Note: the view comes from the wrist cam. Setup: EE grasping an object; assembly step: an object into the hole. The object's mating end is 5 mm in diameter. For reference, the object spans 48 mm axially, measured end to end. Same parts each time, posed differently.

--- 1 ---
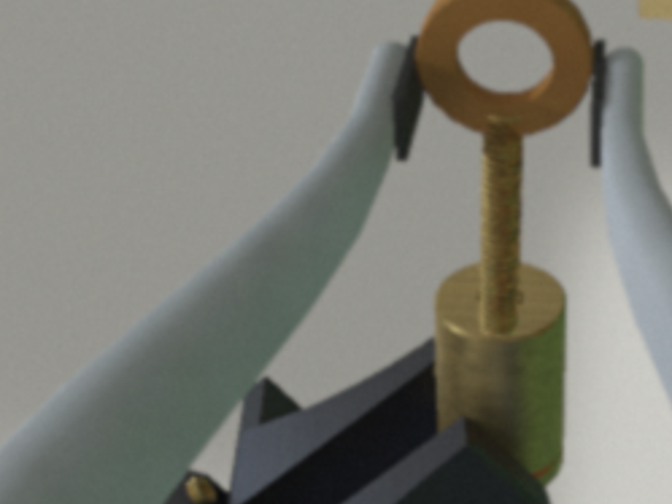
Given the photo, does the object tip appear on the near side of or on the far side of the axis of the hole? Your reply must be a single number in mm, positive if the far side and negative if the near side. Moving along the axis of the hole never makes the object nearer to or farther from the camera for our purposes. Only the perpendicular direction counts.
-7.9

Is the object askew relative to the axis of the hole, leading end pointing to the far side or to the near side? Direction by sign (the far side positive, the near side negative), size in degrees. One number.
2

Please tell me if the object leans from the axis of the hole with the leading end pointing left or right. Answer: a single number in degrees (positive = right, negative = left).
-2

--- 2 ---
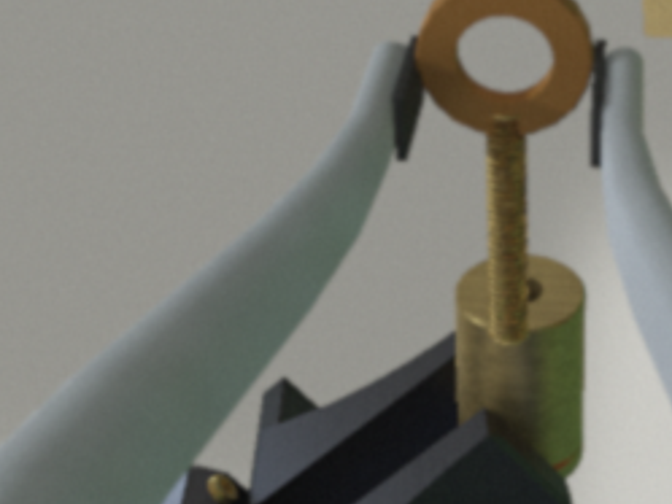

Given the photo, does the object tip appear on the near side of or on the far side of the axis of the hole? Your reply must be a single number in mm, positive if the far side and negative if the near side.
-11.7

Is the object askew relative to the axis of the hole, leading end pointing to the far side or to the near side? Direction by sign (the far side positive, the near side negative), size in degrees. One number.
0

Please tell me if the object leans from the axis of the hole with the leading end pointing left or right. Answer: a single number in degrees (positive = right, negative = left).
0

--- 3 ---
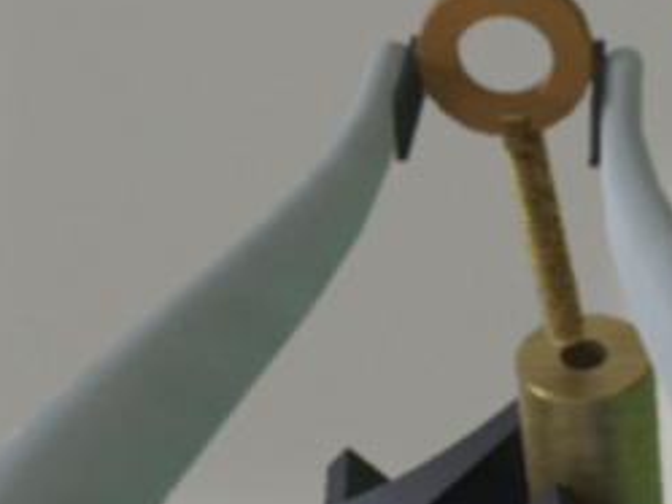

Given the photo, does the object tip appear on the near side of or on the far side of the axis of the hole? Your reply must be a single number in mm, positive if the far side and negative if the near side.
0.2

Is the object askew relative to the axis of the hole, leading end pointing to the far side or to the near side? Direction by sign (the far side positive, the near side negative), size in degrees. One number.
-1

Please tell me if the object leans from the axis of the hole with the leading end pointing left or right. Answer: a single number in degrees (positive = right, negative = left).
6
